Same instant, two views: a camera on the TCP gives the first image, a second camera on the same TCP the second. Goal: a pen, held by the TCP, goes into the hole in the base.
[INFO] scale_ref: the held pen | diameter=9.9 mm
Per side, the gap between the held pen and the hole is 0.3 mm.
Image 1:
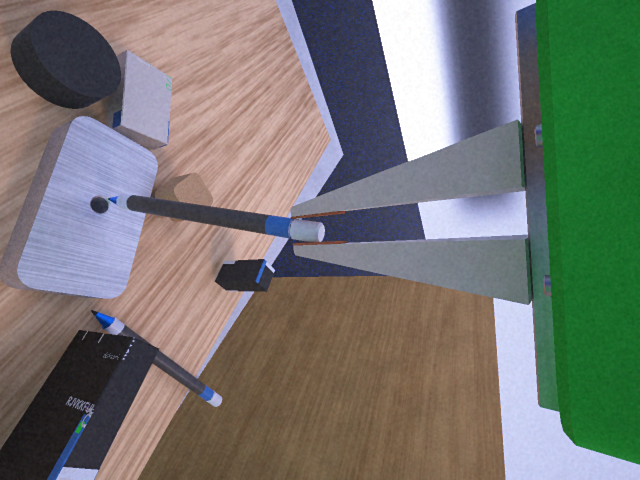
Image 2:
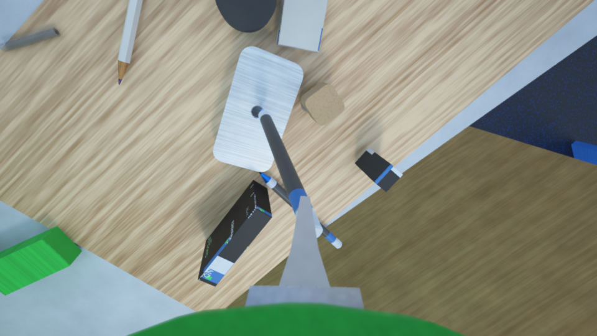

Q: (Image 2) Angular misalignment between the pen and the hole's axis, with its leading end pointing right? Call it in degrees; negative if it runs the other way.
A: -6
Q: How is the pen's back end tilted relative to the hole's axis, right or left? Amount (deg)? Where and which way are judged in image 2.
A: 6° right
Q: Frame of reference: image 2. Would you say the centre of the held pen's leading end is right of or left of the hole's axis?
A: right
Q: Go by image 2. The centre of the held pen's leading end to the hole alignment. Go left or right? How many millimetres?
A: 3.5 mm left
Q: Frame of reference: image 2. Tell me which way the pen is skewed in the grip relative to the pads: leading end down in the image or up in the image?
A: up
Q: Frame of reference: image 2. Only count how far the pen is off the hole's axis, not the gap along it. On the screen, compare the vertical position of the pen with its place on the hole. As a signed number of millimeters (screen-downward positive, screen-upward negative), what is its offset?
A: -3.6 mm
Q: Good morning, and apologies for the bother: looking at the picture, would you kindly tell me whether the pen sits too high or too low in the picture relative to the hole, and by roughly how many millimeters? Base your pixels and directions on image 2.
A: Too high, by 3.6 mm
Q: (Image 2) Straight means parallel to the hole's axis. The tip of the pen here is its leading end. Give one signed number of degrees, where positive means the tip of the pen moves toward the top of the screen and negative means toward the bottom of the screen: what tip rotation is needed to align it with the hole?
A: -13
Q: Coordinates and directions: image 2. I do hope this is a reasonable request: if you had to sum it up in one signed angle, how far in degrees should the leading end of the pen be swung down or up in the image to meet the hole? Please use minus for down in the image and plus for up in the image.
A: -13°
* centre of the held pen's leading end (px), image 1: [108, 198]
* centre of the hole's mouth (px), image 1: [100, 204]
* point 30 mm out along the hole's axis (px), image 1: [128, 198]
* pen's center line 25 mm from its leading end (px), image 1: [135, 203]
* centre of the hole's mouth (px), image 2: [257, 112]
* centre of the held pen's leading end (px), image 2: [261, 108]
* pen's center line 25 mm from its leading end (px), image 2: [266, 120]
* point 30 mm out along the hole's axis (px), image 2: [258, 118]
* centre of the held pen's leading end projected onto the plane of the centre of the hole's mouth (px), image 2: [261, 107]
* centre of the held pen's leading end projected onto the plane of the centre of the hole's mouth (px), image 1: [106, 199]
